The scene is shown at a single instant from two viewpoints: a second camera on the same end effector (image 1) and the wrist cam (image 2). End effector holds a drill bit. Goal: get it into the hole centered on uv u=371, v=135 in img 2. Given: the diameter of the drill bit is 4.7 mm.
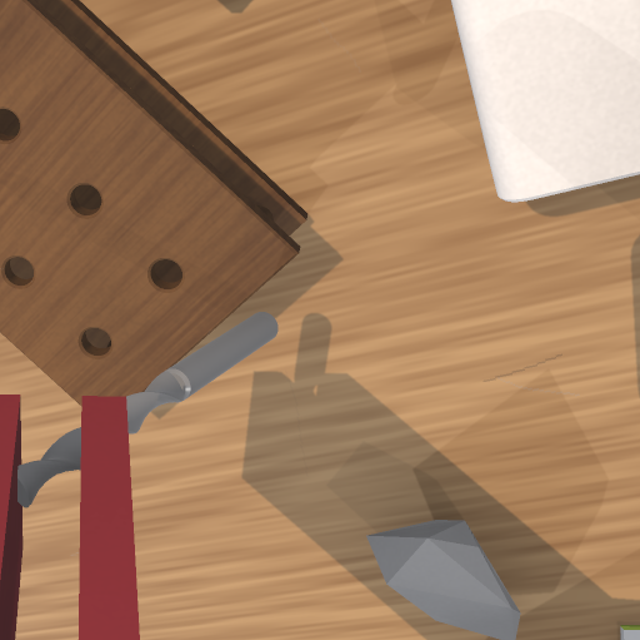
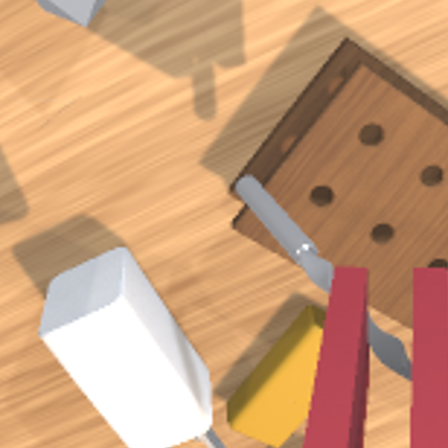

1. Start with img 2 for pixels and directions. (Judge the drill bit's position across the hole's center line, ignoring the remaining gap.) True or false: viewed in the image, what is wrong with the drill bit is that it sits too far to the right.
False
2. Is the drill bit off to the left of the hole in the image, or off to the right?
It's off to the left.
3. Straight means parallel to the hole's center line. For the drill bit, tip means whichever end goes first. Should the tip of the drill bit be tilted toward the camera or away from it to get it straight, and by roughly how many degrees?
Away from the camera, 8°
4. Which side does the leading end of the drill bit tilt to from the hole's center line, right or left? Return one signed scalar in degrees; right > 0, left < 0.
-18
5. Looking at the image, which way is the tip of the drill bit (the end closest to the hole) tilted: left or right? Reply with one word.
left
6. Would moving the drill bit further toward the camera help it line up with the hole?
Yes
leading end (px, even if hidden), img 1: (265, 325)
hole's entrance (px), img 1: (95, 343)
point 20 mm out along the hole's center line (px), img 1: (64, 398)
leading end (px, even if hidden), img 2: (245, 184)
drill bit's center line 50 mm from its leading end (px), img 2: (365, 322)
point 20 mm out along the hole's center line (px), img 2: (392, 178)
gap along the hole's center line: 1.9 mm
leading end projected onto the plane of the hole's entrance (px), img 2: (245, 180)
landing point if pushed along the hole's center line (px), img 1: (266, 320)
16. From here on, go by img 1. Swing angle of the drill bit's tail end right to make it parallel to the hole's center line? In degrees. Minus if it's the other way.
19
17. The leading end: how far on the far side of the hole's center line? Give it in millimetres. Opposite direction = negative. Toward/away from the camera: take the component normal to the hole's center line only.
-15.5
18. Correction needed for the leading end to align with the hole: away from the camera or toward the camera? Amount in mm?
away, 15.5 mm
